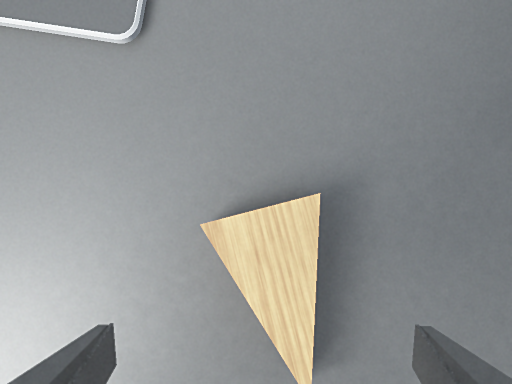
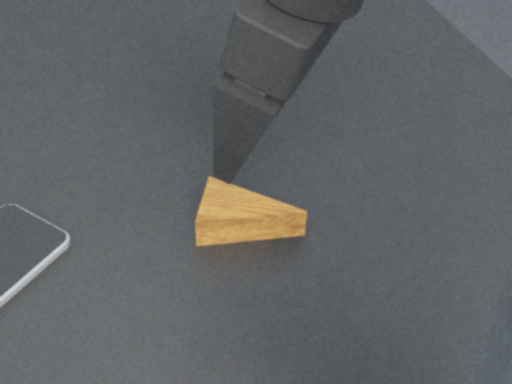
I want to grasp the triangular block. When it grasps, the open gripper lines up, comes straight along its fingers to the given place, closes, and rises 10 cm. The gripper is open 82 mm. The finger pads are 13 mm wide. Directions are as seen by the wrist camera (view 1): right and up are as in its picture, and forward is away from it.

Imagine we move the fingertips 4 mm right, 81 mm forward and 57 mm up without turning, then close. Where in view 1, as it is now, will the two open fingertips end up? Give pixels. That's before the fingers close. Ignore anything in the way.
(182, 160) and (358, 160)

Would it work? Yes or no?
No

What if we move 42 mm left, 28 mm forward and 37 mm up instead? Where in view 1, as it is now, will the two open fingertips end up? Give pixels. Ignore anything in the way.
(20, 207) and (260, 207)

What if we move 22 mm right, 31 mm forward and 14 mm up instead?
(206, 271) and (442, 272)

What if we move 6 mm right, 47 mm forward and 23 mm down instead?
(170, 360) and (384, 361)

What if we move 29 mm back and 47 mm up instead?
(69, 168) and (465, 167)

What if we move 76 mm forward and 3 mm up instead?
(170, 278) and (351, 279)
